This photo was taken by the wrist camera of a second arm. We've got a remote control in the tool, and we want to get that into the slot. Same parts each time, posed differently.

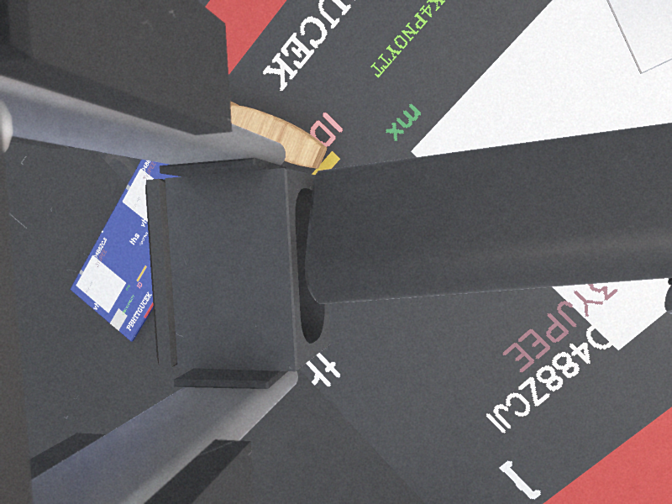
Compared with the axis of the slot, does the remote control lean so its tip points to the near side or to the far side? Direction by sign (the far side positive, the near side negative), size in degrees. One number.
-3.1
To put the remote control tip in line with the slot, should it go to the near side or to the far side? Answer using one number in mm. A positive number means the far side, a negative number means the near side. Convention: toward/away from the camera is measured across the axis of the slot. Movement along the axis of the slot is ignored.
4.0
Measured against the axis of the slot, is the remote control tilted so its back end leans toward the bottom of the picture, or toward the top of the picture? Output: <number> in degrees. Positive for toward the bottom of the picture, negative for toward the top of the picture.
-3.5

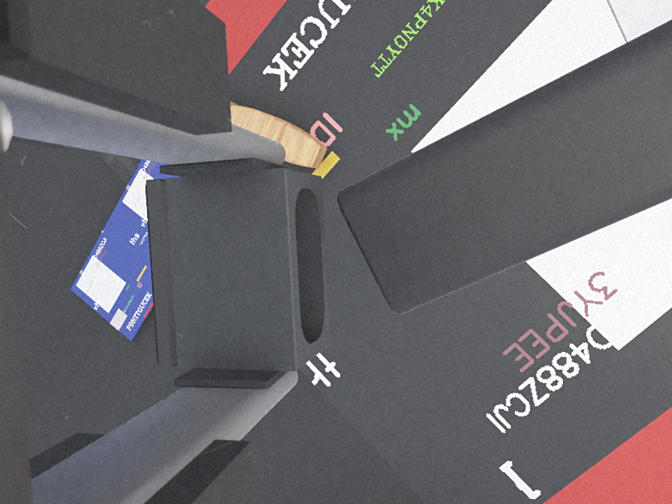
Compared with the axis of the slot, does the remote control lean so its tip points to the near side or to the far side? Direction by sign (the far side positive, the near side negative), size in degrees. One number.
0.5
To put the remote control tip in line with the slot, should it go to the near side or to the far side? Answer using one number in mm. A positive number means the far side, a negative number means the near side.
-5.3
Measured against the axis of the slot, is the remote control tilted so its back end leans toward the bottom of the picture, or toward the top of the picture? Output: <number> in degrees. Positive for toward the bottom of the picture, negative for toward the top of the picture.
-22.7

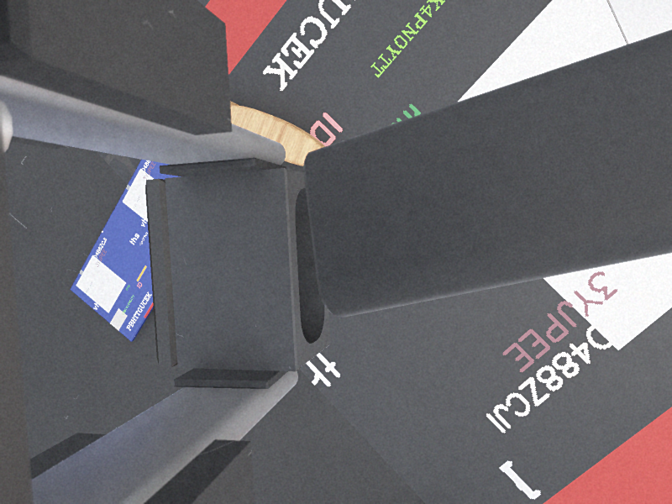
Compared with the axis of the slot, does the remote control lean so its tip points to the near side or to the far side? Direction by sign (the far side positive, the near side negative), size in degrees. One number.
6.6
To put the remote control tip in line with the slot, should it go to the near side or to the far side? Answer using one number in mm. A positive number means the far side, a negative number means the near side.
19.5
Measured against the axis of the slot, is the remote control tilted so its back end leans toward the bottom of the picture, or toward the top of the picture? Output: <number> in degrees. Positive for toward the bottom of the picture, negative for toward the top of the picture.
-11.0

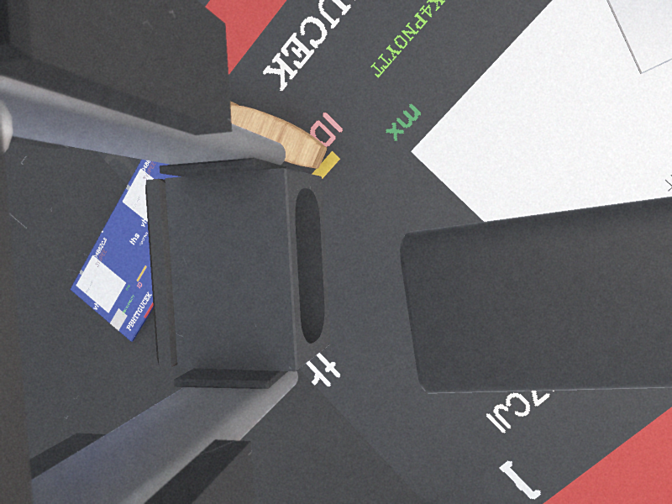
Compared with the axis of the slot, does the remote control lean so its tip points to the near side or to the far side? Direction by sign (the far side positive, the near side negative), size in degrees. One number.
4.7
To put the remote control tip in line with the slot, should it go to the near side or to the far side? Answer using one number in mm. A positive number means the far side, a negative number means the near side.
8.6
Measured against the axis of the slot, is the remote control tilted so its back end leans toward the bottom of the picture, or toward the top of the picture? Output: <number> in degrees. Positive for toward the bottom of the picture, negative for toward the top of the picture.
-4.6
